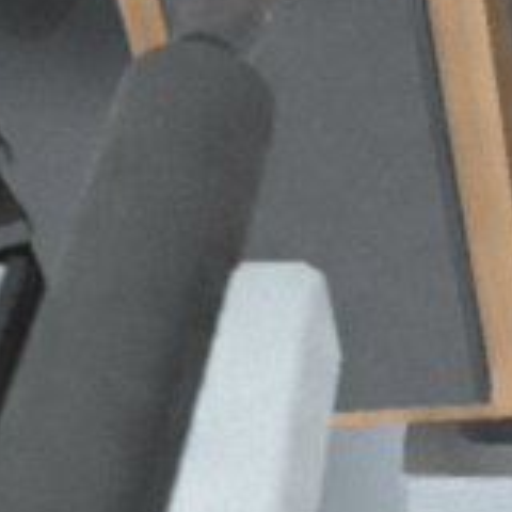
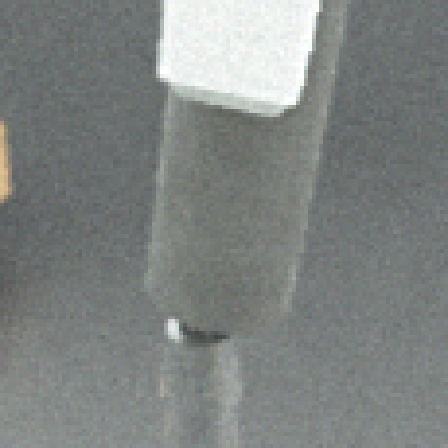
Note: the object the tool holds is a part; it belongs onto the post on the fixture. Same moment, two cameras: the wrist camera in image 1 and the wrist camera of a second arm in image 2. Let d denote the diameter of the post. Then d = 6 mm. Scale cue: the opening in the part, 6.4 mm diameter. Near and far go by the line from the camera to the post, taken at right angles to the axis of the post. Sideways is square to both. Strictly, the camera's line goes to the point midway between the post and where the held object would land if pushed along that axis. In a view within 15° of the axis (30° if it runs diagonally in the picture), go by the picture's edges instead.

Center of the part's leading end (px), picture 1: [200, 103]
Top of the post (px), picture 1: [205, 63]
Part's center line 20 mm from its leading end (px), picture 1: [138, 307]
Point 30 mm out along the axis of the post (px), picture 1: [93, 326]
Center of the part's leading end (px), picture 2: [218, 294]
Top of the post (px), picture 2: [199, 327]
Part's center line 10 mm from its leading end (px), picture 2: [237, 171]
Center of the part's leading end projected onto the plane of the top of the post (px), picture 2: [218, 329]
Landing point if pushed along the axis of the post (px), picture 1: [208, 81]

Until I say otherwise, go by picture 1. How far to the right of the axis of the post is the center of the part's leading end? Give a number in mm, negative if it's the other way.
1

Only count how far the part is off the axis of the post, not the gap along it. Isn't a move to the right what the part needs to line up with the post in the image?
No

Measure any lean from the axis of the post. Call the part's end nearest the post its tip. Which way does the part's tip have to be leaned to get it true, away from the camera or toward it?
Away

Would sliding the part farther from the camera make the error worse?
Yes

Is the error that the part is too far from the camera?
Yes

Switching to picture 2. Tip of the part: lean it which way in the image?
Right

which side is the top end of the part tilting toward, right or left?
right

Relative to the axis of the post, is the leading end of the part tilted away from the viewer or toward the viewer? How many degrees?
1 degree away
